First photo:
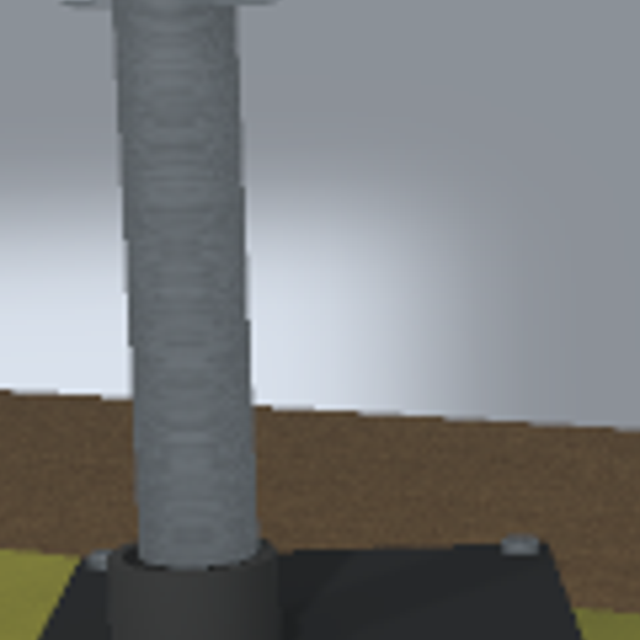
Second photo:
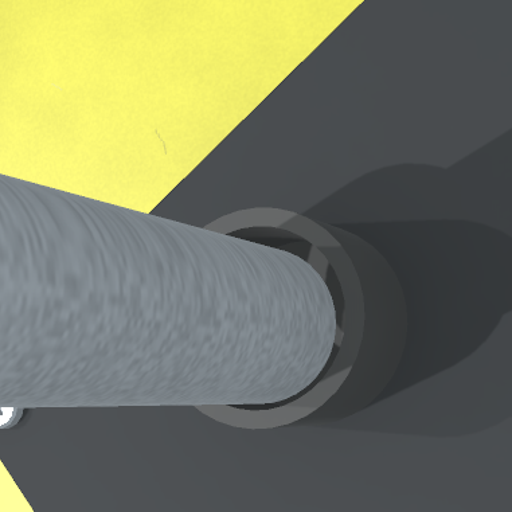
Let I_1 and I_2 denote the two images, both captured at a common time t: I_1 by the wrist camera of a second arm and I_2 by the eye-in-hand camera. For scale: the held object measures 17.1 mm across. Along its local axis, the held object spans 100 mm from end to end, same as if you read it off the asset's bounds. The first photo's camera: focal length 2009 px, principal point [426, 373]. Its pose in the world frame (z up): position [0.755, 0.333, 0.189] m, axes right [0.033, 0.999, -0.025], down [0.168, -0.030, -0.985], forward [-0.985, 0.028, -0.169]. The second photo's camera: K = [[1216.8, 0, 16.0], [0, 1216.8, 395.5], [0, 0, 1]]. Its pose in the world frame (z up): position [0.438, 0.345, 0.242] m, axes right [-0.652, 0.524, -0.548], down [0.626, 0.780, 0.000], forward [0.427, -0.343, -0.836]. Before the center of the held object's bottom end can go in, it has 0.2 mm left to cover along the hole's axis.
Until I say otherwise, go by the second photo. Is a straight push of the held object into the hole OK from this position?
Yes. It's lined up and straight, so slide it straight in.
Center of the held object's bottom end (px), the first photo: [199, 551]
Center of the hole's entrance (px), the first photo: [192, 553]
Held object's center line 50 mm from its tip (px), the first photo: [183, 206]
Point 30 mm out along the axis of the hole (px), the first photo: [182, 348]
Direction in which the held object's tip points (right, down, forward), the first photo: [0.02, 0.99, 0.17]
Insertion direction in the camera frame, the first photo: [0.03, 0.99, 0.17]
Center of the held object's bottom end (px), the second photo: [259, 325]
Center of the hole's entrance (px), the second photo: [254, 318]
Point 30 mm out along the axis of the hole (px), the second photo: [125, 300]
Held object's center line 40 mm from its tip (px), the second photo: [73, 302]
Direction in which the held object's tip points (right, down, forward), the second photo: [0.55, 0.00, 0.84]
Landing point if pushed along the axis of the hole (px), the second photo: [260, 326]
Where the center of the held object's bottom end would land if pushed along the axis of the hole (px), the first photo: [199, 552]

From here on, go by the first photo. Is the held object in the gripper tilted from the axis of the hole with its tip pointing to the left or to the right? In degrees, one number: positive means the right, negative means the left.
0.0
